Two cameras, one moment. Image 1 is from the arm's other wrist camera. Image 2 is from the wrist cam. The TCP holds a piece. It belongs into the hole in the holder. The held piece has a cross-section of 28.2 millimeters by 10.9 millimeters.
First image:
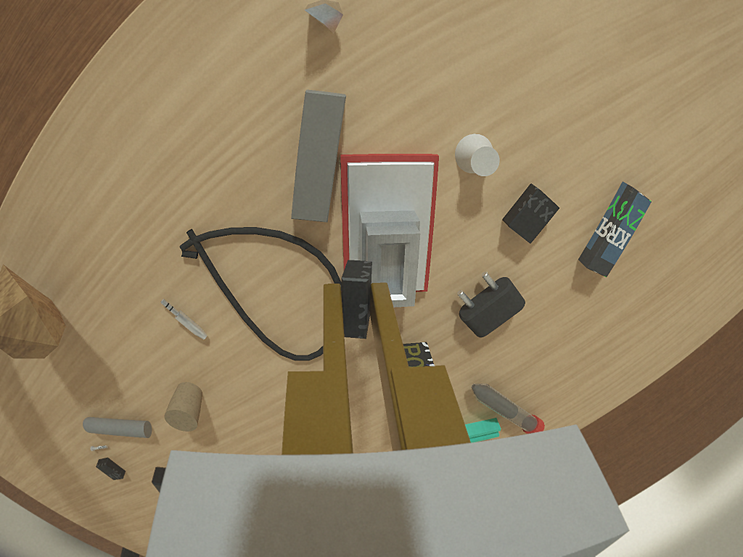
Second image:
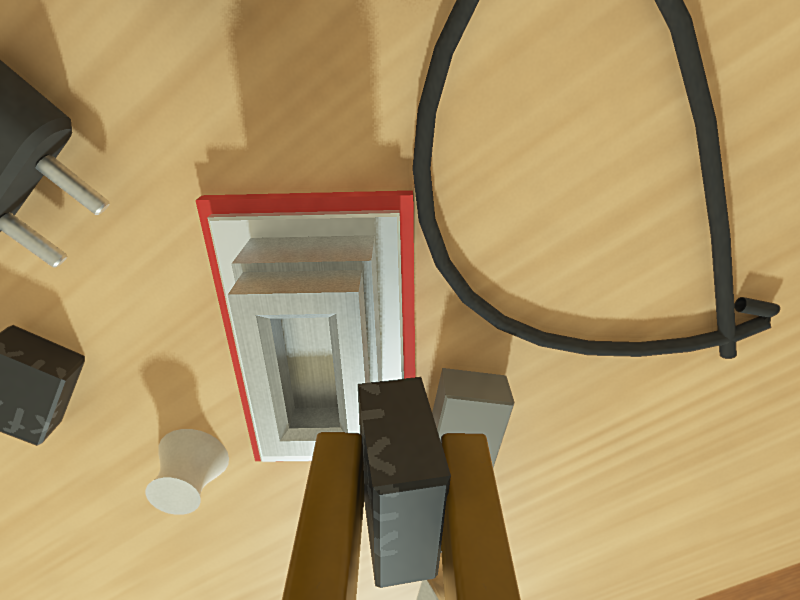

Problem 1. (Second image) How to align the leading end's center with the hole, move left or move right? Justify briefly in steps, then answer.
Leading end at (388, 431), hole at (305, 382)
Gap along the axis ≈ 13.9 mm
Pushed straight in, it lands at (390, 384)
Its miss has a component of 83.6 px right
Scale that way ≈ 4.76 px/mm
Offset = 83.6 / 4.76 = 17.6 mm
=> Left

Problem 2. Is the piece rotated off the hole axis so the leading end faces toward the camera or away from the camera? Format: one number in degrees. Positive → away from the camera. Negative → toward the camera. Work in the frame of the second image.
-6

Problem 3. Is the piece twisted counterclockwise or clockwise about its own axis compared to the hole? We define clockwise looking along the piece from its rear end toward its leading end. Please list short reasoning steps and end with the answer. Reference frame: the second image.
Across its leading end, its midline runs from (363, 434) to (412, 428)
Matched to the hole, that would run from (363, 435) to (412, 427)
So it's rolled about 2° clockwise
=> Clockwise

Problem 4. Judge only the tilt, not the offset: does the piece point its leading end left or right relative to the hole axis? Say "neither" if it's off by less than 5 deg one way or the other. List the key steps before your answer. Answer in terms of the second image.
Leading end at (388, 431)
20 mm back along its center line: (408, 534)
If it were straight, that would be at (385, 526)
The difference has a component of 25.9 px right
At about 6.54 px/mm, that's 25.9 / 6.54 = 4.0 mm
Its rear end leans asin(4.0 / 20) = 12° that way, so its leading end points left
=> Left

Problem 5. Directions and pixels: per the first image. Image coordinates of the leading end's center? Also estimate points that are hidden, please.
(359, 288)

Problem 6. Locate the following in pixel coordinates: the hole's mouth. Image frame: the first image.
(392, 272)

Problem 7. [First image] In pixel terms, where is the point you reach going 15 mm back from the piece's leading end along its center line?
(355, 303)

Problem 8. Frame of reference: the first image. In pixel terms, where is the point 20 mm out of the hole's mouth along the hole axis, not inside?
(399, 295)

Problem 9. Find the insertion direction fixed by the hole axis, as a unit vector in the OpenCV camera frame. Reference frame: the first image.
[-0.09, -0.54, 0.84]

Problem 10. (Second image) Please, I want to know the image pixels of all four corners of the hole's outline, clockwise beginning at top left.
(267, 323), (326, 322), (339, 433), (287, 434)

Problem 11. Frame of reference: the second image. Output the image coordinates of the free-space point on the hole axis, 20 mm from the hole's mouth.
(285, 453)

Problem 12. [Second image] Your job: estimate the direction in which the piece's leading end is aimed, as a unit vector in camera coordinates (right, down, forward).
[-0.18, -0.58, 0.80]

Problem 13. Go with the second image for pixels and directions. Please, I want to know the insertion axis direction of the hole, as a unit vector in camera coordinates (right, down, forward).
[0.00, -0.48, 0.88]

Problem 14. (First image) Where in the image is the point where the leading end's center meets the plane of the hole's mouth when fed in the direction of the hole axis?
(357, 273)
